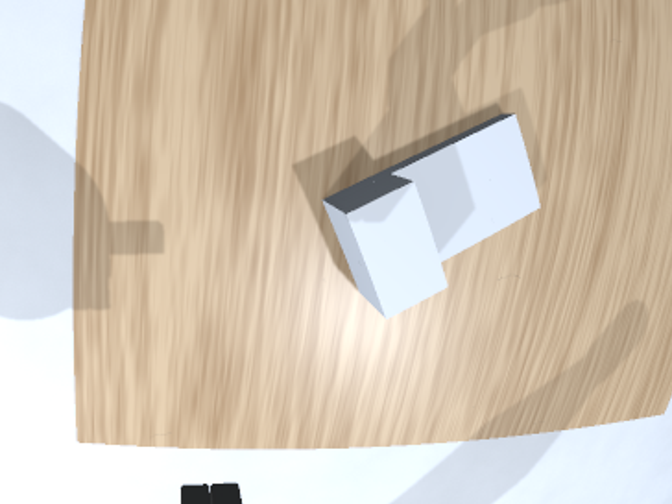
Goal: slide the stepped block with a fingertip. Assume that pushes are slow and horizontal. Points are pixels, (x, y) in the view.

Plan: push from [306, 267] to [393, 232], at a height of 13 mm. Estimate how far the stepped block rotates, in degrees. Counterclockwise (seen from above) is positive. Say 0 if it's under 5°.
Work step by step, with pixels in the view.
In the view, it goes mostly right.
The center of mass is at [422, 218].
The push's line passes through the center of mass.
Pushing right, through the center of mass, slides it with almost no turn.
Answer: 0
